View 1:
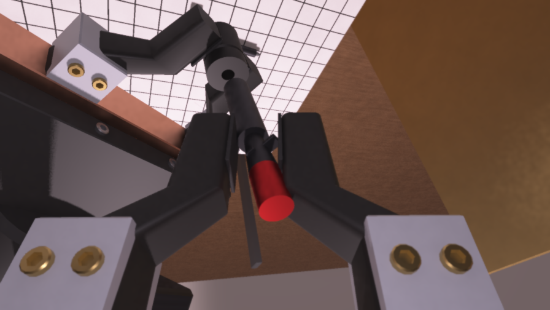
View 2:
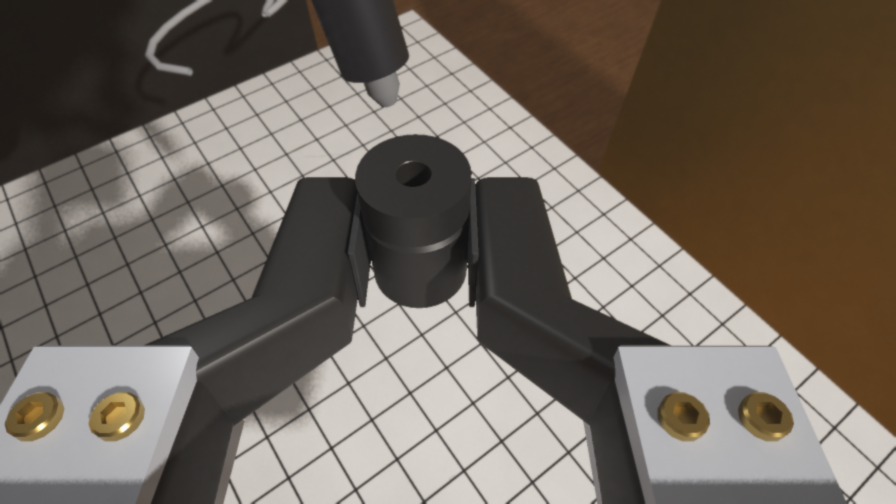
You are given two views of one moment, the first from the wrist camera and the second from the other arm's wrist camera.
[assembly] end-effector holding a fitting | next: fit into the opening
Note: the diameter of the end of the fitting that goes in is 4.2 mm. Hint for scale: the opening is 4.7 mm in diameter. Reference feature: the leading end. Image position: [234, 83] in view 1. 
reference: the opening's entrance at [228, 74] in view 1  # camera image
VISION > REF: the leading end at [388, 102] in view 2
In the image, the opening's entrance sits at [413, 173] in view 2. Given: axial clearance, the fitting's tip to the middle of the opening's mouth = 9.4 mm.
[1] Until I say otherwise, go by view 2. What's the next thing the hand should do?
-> Swing the fitting's back end 12° right and 10° to the near side, pivoting on its leading end. Shift the fitting 2 mm right and 3 mm to the near side. Then guide it straight in.
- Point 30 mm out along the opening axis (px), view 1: [243, 136]
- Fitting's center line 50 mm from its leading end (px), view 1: [265, 177]
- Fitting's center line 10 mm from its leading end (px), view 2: [360, 23]
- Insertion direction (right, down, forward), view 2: [0.00, 0.59, 0.81]
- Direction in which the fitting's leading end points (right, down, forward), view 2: [0.23, 0.69, 0.69]
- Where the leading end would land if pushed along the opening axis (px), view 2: [394, 158]
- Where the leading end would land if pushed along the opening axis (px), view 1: [229, 66]
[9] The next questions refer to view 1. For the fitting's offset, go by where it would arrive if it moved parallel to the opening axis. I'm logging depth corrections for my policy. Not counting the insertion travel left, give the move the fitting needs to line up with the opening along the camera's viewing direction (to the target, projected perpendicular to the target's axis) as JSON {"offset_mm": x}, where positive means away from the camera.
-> {"offset_mm": 4}
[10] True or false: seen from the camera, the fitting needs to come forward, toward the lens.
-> False
